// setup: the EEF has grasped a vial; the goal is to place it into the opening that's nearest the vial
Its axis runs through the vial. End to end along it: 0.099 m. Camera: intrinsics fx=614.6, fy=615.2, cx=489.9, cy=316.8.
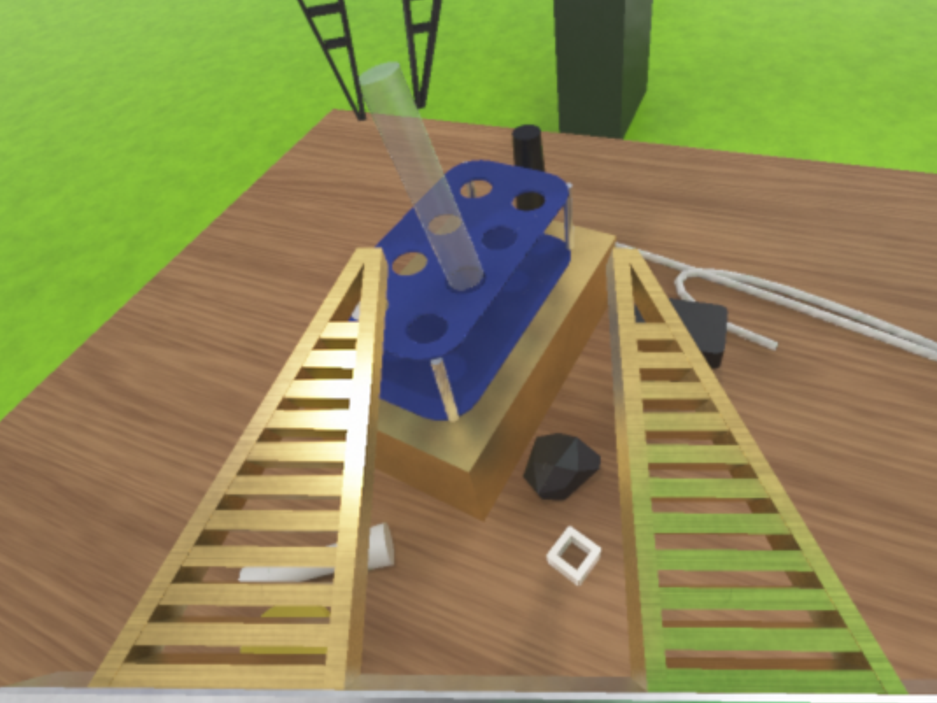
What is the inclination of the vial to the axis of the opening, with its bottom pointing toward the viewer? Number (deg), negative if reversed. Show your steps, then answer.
Bottom at (467, 278)
50 mm back along its center line: (427, 187)
If it were straight, that would be at (448, 188)
The difference has a component of 7.1 px away from the viewer
At about 1.42 px/mm, that's 7.1 / 1.42 = 5.0 mm
Its top leans asin(5.0 / 50) = 6° that way, so its bottom points toward the viewer
Final answer: 6
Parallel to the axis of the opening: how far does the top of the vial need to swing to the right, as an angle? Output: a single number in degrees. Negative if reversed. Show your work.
Bottom at (467, 278)
50 mm back along its center line: (427, 187)
If it were straight, that would be at (448, 188)
The difference has a component of 20.4 px to the left
At about 2.48 px/mm, that's 20.4 / 2.48 = 8.2 mm
Its top leans asin(8.2 / 50) = 9° that way, so its bottom points to the right
Final answer: 9
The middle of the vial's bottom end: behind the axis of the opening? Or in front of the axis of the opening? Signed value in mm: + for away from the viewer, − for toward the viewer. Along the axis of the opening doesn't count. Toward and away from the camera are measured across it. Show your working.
Bottom at (467, 278), opening at (465, 279)
Gap along the axis ≈ 1.5 mm
Pushed straight in, it lands at (467, 281)
Its miss has a component of 2.6 px toward the viewer
Scale that way ≈ 1.47 px/mm
Offset = 2.6 / 1.47 = 1.8 mm
Final answer: -1.8
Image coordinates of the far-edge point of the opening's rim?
(462, 267)
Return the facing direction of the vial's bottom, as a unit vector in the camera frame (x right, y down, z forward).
[0.30, 0.70, 0.65]
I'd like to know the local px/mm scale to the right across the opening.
2.2
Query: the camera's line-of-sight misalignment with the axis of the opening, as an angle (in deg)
47°
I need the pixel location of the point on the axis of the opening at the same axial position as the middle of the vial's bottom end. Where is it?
(464, 276)
